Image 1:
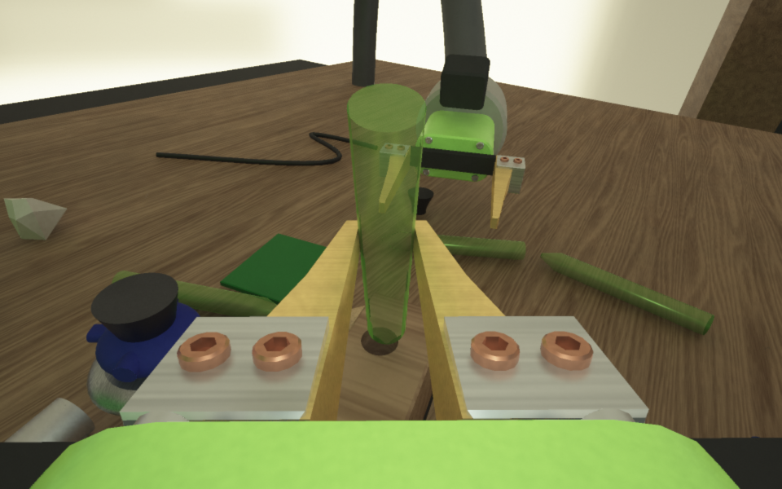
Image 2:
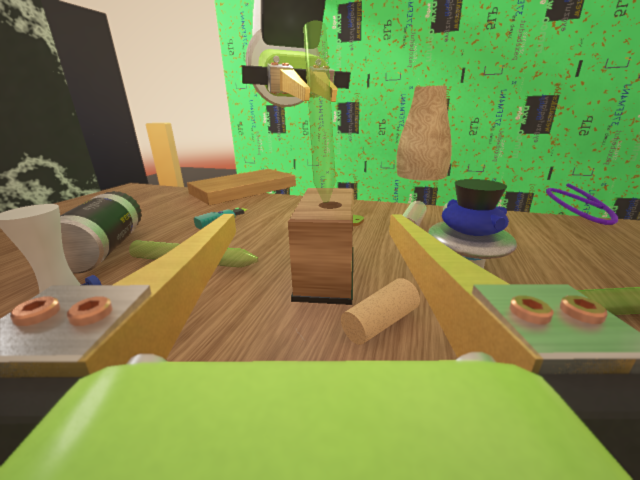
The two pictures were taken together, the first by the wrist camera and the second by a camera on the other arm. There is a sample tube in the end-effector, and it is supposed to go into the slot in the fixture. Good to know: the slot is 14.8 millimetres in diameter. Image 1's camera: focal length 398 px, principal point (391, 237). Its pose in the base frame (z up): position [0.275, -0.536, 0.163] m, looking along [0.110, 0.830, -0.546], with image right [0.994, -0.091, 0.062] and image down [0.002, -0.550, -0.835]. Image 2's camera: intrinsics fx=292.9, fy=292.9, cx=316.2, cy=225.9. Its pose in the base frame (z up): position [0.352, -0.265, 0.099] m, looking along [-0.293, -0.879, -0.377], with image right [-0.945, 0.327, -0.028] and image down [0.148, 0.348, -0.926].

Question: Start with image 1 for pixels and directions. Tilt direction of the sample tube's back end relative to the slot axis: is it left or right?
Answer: left

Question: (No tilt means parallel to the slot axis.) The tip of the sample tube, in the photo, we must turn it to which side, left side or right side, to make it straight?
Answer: left
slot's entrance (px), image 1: (379, 340)
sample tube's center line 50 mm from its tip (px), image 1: (386, 273)
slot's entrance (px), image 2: (330, 205)
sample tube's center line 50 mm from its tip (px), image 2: (320, 121)
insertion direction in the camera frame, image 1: [-0.06, 0.84, 0.55]

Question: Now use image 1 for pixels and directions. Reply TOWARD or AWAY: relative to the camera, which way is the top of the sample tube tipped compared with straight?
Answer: TOWARD

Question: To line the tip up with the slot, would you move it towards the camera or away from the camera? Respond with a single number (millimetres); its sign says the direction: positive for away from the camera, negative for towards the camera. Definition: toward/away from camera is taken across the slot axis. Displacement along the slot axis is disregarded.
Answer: 1

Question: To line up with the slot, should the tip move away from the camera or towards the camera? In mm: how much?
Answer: away, 1 mm
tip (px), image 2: (326, 202)
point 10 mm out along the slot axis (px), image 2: (330, 189)
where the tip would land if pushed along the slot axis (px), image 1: (386, 342)
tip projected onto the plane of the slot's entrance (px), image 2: (326, 205)
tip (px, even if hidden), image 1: (386, 339)

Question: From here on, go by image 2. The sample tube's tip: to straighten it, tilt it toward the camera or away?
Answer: Away, by 21°.

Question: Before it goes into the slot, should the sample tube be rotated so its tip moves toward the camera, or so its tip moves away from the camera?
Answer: It should be rotated so its tip moves away from the camera.
